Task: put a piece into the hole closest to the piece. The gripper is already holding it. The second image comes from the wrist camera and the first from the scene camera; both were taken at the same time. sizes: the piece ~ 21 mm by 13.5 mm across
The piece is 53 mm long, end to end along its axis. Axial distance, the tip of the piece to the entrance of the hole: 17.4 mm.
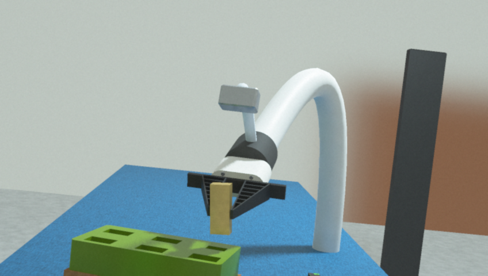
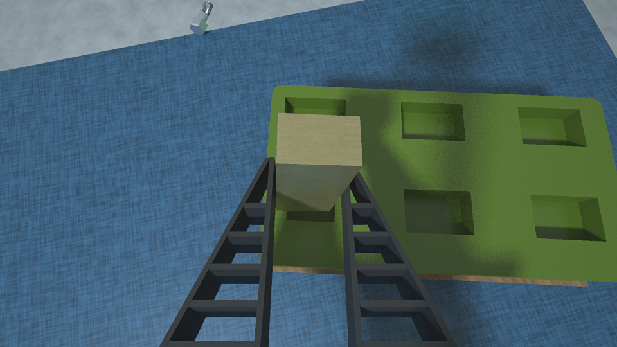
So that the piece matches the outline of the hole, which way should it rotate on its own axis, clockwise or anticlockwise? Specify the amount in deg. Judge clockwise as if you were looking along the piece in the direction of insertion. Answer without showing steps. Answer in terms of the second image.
3° clockwise

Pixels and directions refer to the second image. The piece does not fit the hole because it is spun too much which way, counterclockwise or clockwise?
counterclockwise

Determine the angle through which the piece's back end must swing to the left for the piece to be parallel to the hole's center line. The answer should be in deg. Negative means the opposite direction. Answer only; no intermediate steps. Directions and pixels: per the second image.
5

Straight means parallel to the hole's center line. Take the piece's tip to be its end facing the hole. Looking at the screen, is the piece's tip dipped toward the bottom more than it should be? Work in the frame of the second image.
Yes

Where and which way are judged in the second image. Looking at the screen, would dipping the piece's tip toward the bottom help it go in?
No
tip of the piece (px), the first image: x=220, y=233
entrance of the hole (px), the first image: x=216, y=248
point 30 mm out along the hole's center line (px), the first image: x=219, y=220
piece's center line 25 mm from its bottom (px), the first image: x=221, y=210
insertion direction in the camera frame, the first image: [-0.11, 0.99, 0.06]
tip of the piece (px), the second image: x=302, y=194
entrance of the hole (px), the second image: x=310, y=205
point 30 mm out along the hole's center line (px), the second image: x=311, y=189
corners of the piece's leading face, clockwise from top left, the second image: x=276, y=177, x=328, y=178, x=329, y=211, x=275, y=210
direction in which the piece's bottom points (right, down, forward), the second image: [-0.09, 0.32, 0.94]
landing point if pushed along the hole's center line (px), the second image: x=303, y=203
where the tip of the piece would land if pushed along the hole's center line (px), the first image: x=219, y=249
